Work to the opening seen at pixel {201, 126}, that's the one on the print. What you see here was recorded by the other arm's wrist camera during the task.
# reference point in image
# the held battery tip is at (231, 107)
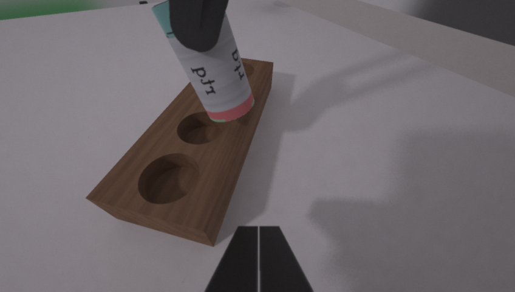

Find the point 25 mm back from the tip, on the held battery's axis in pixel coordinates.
(212, 61)

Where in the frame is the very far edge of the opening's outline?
(199, 112)

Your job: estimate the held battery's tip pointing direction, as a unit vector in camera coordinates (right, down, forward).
[0.27, 0.70, 0.66]

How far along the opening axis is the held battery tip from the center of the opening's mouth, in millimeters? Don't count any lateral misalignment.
15.3 mm

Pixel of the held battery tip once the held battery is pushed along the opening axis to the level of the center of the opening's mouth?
(233, 127)

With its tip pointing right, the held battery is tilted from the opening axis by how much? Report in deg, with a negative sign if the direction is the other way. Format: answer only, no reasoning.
15

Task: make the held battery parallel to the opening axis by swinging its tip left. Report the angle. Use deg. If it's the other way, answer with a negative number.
15

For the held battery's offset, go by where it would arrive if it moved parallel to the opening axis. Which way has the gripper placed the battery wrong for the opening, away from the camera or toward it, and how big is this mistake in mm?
Toward the camera, 5.7 mm.

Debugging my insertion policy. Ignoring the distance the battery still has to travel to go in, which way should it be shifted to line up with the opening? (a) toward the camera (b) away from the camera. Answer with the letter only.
b

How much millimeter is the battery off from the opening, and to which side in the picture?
18.9 mm to the right

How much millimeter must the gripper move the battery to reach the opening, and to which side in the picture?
18.9 mm to the left

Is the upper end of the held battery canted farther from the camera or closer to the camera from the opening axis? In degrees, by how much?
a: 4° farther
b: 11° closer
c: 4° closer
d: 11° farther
d

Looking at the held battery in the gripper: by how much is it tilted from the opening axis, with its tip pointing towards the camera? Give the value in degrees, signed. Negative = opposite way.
11
